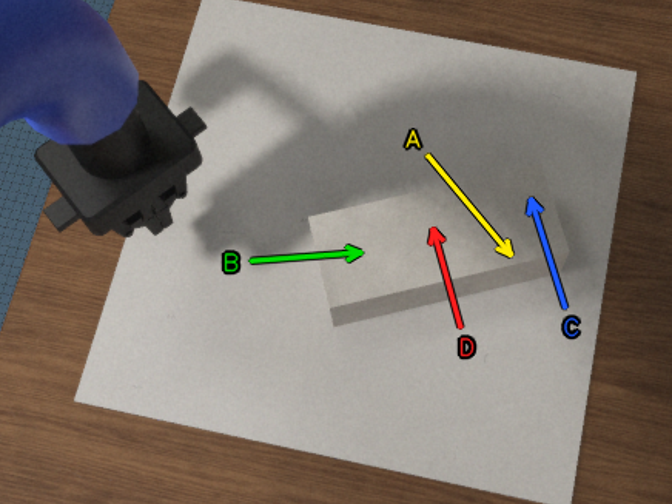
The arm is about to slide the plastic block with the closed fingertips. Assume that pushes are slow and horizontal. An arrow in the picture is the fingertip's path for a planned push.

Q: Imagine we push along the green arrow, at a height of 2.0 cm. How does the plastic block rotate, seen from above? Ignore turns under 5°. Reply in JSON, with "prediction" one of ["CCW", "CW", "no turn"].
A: {"prediction": "no turn"}
